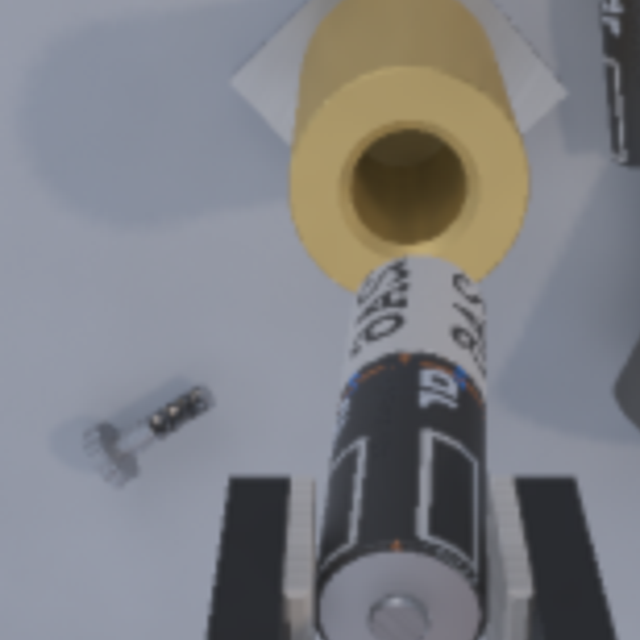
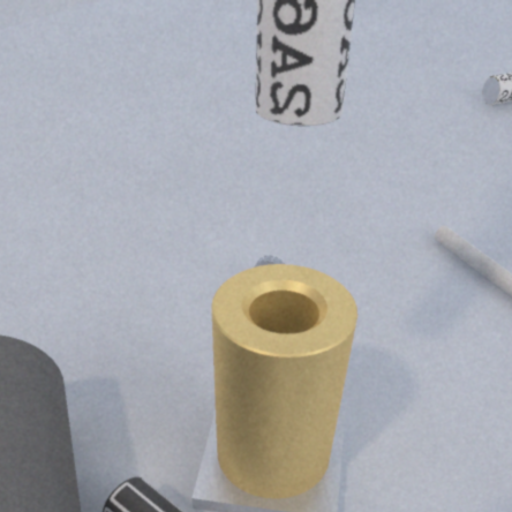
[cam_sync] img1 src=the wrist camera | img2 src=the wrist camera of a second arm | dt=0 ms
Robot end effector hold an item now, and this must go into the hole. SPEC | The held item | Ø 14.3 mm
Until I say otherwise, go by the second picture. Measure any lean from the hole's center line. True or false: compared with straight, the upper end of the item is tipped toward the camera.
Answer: False
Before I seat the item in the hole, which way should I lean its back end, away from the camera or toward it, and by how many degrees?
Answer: Toward the camera, by 6.3 degrees.
